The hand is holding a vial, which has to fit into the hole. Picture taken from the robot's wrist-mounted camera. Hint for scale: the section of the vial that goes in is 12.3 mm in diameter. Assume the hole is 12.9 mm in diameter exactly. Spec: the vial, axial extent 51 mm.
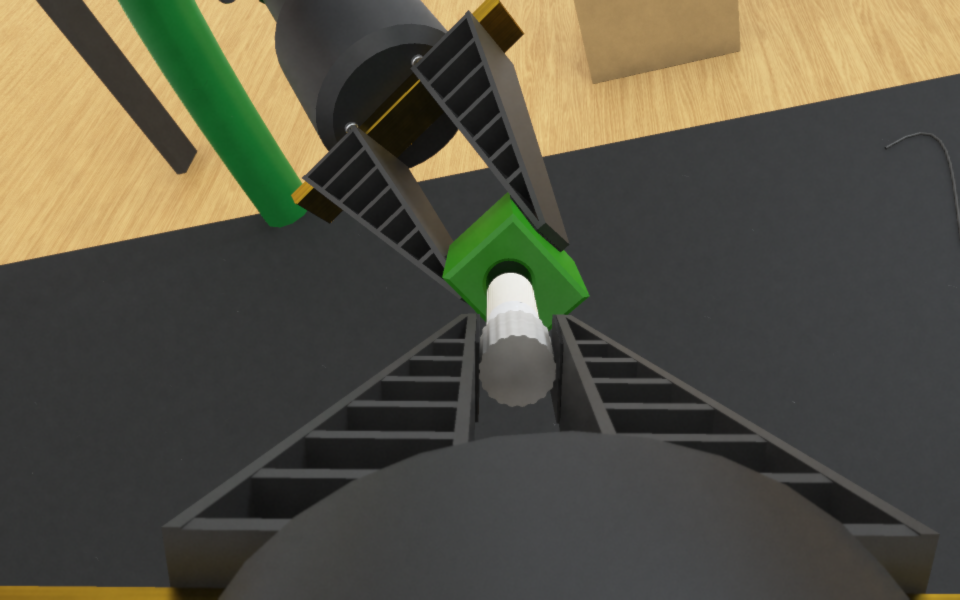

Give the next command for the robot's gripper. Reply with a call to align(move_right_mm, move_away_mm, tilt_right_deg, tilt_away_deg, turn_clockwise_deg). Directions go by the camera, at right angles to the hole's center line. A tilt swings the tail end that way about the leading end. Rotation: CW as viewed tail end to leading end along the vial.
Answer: align(0.0, 0.0, 0, 0, 0)
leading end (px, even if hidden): (510, 294)
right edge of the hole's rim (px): (532, 281)
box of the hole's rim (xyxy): [486, 261, 532, 306]
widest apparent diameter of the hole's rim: 46 px
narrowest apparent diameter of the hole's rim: 44 px
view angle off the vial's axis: 17.4 deg
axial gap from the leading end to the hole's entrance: 10 mm
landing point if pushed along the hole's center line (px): (509, 284)
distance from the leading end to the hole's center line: 0 mm
